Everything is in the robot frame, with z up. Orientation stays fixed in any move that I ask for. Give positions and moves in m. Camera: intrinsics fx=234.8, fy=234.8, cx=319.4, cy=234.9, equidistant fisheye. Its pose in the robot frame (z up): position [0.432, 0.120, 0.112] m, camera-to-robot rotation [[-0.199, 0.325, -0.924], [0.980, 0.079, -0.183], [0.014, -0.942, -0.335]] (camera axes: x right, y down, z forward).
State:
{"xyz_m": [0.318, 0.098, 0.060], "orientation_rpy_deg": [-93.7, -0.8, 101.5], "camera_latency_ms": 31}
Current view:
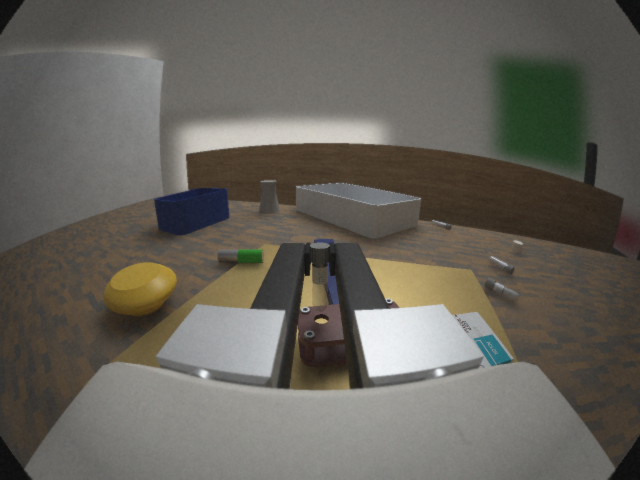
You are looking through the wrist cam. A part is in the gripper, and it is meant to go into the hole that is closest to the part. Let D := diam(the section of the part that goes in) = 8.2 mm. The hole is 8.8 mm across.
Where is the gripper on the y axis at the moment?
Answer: 0.098

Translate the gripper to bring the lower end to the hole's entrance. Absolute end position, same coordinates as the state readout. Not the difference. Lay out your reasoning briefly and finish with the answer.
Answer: Now at [0.318, 0.098, 0.060]
Move by [0.000, 0.001, -0.006]
x: 0.318 + 0.000 = 0.318
y: 0.098 + 0.001 = 0.099
z: 0.060 - 0.006 = 0.054
=> [0.318, 0.099, 0.054]

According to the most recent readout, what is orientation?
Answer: [-93.7, -0.8, 101.5]
